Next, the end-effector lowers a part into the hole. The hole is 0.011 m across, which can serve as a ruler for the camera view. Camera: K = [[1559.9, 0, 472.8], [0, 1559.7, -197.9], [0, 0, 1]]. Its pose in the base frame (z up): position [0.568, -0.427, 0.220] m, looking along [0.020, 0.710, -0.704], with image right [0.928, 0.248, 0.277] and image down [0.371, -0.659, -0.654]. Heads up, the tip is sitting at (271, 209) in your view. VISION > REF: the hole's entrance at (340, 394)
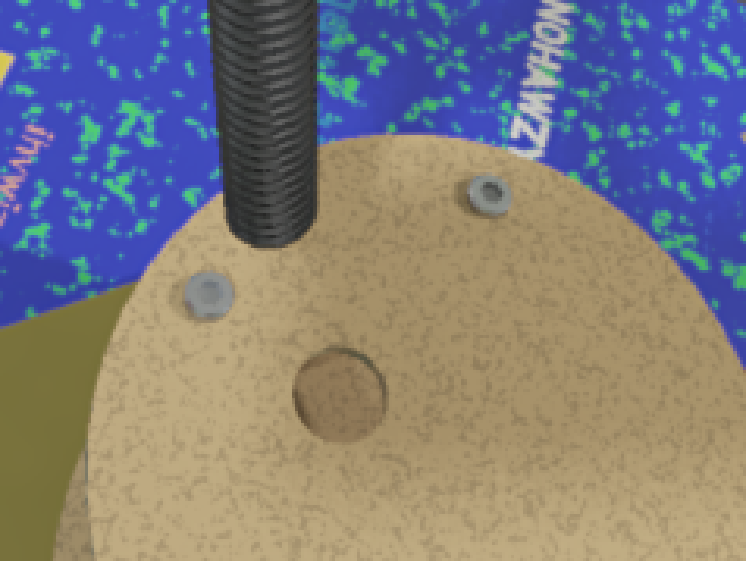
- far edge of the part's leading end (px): (290, 172)
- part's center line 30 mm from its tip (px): (264, 29)
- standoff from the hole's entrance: 24 mm
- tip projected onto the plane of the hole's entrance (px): (232, 307)
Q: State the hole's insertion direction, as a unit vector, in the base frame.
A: [0.00, 0.00, -1.00]
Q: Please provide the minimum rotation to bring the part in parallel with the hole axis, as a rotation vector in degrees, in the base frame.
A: [0, 13, 0]
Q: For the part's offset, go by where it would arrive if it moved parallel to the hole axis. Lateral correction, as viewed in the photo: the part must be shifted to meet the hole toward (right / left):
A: Right
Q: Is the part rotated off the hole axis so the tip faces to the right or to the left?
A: right
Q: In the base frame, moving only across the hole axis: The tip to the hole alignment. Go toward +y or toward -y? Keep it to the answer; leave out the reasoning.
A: -y
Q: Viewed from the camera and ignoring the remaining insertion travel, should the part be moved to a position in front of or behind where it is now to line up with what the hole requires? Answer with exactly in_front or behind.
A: in_front
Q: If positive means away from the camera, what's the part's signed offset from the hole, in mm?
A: +4 mm
